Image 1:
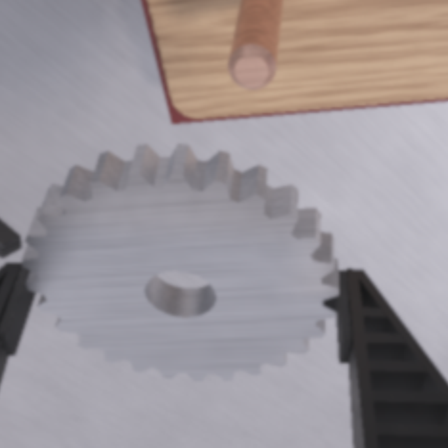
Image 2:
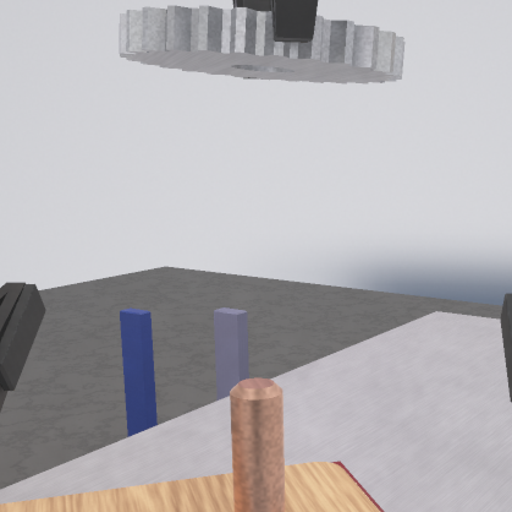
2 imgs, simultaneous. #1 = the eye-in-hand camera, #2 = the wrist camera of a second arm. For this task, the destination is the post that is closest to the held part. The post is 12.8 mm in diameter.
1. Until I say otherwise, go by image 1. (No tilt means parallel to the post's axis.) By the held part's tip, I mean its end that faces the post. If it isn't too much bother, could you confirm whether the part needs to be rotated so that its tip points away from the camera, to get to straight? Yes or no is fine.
Yes

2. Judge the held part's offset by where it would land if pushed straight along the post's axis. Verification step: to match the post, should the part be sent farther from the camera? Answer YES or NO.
NO

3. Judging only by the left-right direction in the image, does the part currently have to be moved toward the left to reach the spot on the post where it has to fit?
No

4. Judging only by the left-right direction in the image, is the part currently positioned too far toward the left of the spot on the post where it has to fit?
Yes

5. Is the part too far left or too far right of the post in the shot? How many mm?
Left, 6.8 mm
